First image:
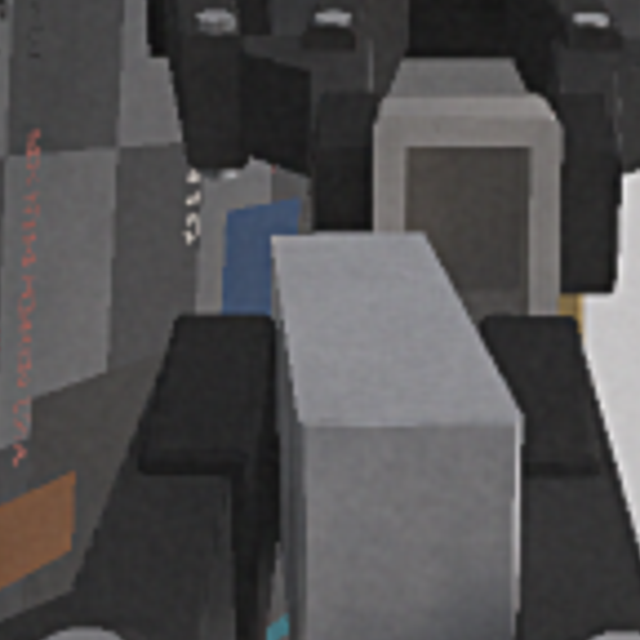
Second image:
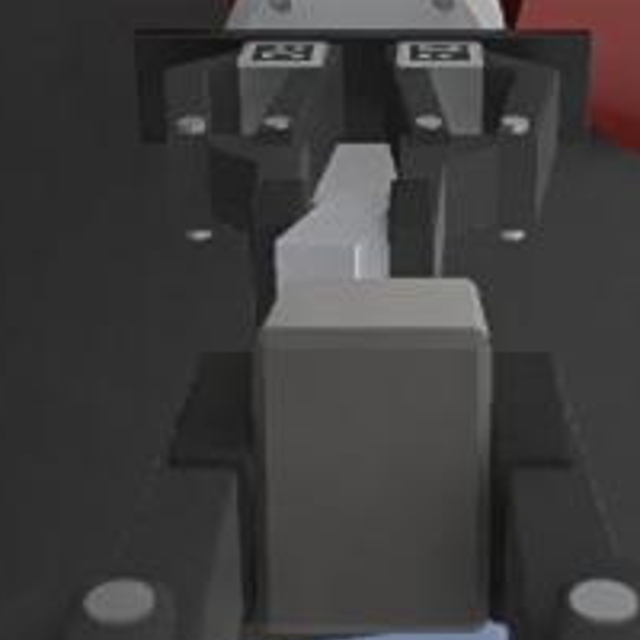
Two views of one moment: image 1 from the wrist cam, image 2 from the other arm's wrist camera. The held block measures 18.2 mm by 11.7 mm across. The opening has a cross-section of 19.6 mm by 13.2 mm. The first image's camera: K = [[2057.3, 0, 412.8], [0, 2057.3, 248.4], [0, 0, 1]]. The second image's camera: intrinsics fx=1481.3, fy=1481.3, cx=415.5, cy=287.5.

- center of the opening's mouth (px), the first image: (466, 240)
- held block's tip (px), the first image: (347, 347)
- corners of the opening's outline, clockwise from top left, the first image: (404, 146), (530, 147), (528, 332), (403, 331)
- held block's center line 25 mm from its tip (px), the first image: (371, 438)
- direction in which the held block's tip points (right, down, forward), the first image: [-0.09, -0.19, 0.98]
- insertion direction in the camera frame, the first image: [0.01, -0.16, 0.99]
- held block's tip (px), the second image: (317, 307)
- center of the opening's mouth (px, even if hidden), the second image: (380, 403)
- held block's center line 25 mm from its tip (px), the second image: (344, 273)
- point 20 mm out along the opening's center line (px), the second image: (384, 361)
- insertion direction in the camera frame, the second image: [0.00, 0.17, -0.99]
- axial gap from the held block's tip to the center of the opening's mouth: 56.9 mm
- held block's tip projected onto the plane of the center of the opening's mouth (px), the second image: (280, 407)
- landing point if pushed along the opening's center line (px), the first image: (369, 235)
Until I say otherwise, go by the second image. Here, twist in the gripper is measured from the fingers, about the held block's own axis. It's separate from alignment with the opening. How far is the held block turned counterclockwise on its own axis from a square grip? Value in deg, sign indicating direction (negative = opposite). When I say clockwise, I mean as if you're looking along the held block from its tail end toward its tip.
-0.1
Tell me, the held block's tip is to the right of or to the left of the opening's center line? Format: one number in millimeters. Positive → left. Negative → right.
10.2
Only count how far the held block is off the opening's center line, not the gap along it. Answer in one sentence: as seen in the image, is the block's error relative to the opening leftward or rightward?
Its error is leftward.
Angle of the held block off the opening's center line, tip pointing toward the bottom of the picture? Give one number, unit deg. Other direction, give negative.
1.9
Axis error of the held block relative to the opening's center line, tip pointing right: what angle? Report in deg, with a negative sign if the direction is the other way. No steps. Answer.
-6.0
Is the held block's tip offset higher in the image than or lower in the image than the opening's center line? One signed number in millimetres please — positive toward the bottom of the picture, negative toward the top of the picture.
0.4
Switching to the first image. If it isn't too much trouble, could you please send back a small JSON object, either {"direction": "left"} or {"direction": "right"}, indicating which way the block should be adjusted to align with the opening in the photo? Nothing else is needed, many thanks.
{"direction": "right"}
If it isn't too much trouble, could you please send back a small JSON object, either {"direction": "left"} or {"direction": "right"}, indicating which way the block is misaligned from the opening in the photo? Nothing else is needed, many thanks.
{"direction": "left"}
